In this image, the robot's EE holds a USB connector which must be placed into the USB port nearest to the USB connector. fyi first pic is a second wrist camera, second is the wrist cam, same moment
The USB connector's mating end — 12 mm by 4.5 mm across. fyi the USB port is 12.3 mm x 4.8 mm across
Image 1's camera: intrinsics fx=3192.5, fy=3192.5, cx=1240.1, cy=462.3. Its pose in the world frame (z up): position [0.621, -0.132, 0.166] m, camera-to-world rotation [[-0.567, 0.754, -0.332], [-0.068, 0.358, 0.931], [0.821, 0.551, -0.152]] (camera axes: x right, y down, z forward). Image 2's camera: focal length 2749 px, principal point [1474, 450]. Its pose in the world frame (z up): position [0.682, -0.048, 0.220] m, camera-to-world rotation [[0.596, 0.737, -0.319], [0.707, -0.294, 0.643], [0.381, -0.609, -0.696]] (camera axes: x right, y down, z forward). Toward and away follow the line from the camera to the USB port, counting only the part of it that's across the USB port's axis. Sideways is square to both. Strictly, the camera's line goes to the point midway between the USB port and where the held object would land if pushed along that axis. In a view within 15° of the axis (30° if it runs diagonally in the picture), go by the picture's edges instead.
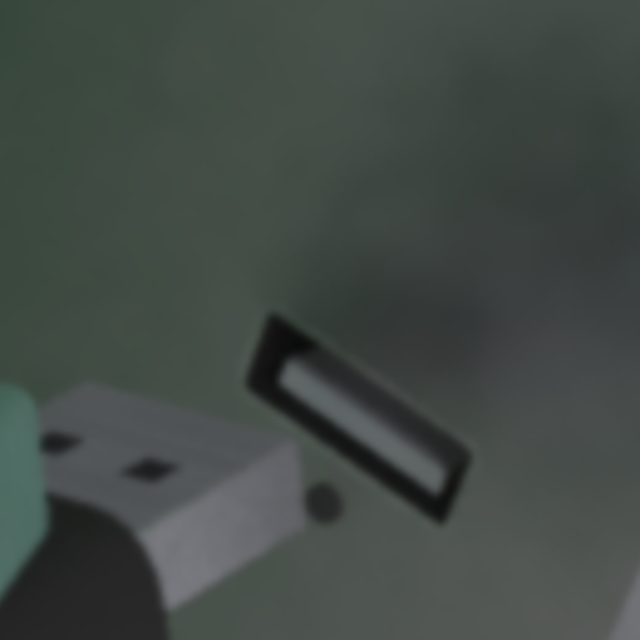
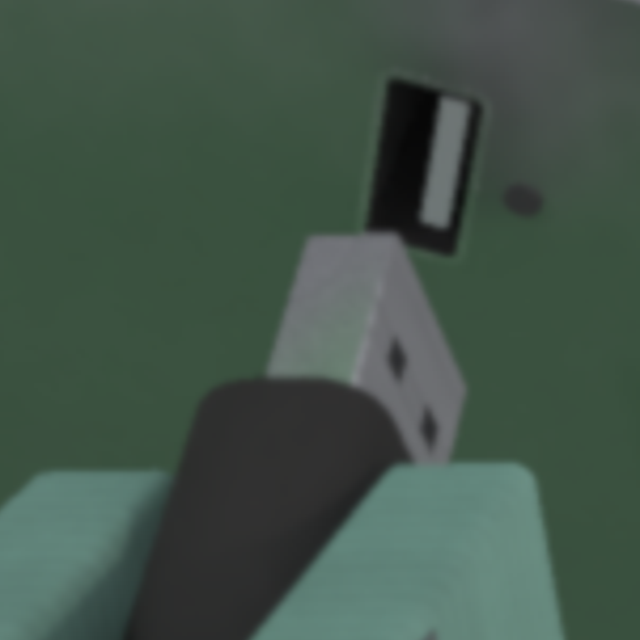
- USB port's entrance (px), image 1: [357, 418]
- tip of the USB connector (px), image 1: [197, 452]
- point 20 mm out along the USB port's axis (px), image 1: [57, 574]
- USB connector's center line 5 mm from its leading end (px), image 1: [119, 496]
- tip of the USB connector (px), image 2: [390, 313]
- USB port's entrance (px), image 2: [422, 169]
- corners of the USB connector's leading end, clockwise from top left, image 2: [306, 233], [398, 229], [468, 388], [382, 392]
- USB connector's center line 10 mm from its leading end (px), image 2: [349, 462]
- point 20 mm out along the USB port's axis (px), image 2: [310, 455]
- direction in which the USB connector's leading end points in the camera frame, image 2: [-0.06, -0.77, 0.64]
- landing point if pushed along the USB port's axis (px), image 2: [430, 209]
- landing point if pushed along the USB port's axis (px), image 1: [307, 397]

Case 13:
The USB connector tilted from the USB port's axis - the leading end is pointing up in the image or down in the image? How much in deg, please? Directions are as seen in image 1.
up, 2 degrees

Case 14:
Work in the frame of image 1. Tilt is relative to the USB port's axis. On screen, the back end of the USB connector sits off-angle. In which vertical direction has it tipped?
Down

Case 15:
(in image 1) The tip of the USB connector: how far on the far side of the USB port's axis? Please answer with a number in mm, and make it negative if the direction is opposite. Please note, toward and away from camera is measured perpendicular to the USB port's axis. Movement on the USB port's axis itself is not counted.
2.1

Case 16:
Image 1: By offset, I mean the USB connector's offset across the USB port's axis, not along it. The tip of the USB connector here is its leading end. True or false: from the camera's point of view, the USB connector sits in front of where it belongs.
False

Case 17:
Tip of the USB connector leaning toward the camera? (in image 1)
Yes

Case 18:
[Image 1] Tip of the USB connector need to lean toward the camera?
No

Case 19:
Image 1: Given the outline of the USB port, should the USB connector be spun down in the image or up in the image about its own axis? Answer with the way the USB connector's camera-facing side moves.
down
